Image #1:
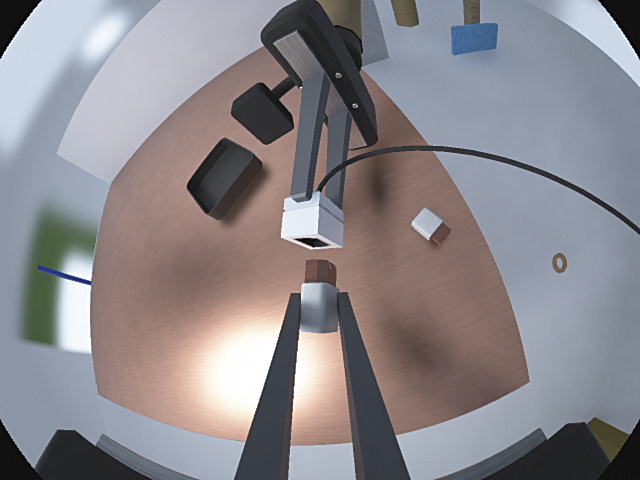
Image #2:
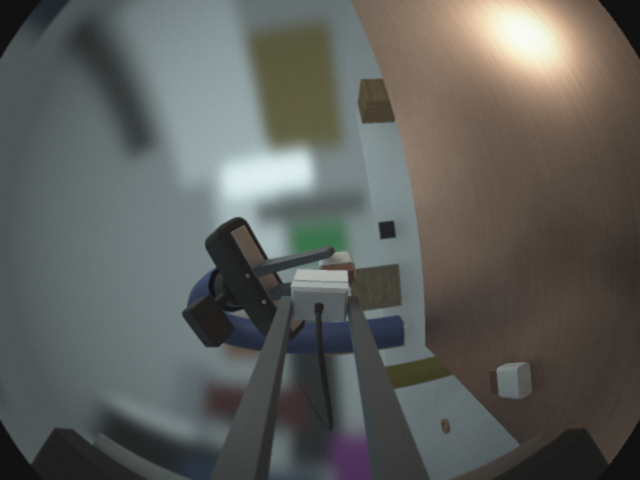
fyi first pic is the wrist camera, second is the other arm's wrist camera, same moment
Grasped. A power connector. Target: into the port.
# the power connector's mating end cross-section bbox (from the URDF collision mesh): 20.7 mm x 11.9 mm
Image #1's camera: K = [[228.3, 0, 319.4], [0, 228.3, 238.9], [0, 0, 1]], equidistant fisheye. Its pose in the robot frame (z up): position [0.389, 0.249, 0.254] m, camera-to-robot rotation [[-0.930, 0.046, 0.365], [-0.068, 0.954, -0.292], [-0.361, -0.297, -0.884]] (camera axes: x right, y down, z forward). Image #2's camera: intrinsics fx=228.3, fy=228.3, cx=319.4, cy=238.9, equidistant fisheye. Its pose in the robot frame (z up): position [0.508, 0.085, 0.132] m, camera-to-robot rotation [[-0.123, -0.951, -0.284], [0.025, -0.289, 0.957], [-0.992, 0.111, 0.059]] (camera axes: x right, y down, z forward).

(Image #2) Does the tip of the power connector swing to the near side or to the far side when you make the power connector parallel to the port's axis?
Far side
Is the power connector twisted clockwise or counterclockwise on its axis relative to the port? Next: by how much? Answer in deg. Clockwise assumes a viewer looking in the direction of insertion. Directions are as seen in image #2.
5° clockwise
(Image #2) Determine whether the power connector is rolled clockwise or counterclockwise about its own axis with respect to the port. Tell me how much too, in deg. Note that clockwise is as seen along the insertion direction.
5° clockwise
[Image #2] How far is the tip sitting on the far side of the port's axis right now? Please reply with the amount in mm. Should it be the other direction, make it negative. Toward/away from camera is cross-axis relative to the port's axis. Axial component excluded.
0
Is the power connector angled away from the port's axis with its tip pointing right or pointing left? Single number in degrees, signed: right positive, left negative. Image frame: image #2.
5
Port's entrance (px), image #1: (313, 242)
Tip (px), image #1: (323, 263)
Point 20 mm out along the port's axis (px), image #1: (311, 278)
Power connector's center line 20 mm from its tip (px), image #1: (321, 297)
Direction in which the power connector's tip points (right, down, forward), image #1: [0.05, -0.94, 0.33]
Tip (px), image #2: (338, 280)
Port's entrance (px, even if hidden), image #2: (322, 285)
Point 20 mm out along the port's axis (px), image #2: (324, 272)
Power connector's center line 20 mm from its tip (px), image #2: (336, 268)
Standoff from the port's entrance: 10 mm
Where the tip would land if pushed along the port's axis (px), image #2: (338, 287)
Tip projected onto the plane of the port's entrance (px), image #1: (323, 246)
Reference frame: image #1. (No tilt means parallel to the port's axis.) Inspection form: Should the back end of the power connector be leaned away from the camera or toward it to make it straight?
The back end should be leaned 5° away from the camera.
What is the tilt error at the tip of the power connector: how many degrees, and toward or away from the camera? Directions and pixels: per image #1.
5° away from the camera
